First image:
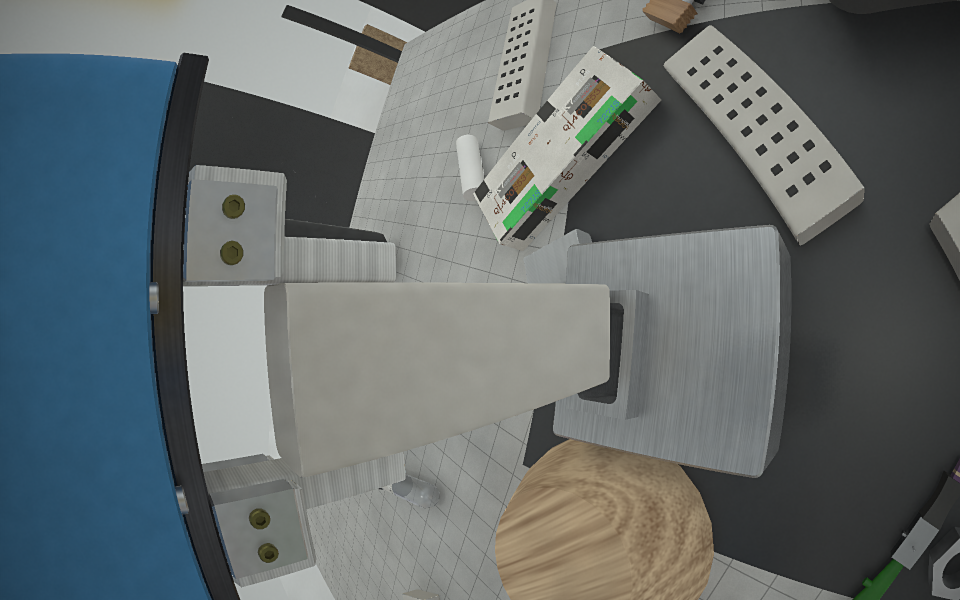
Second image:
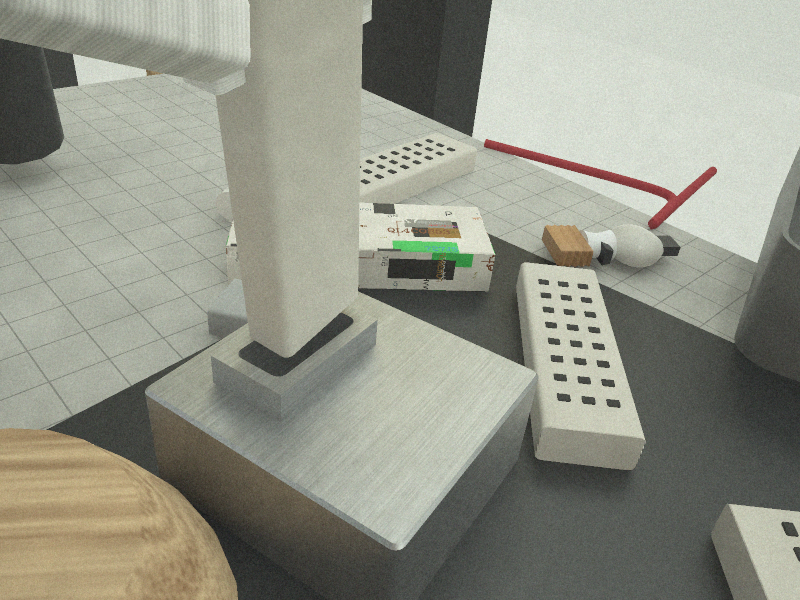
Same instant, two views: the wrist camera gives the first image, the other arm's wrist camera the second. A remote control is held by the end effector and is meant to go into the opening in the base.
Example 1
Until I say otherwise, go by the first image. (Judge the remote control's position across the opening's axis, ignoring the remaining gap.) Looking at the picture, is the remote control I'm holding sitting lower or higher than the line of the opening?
higher
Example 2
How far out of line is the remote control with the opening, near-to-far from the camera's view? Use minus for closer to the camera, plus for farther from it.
+3.3 mm
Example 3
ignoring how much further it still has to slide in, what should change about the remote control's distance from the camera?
make it closer
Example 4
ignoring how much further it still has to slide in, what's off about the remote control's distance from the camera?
it's too far
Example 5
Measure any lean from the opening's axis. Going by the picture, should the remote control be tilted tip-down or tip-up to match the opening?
tip-down
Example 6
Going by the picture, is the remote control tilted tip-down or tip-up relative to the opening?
tip-up
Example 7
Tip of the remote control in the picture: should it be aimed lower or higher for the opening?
lower
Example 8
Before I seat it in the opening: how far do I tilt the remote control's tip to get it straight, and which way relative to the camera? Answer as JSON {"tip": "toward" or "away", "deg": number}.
{"tip": "toward", "deg": 4}
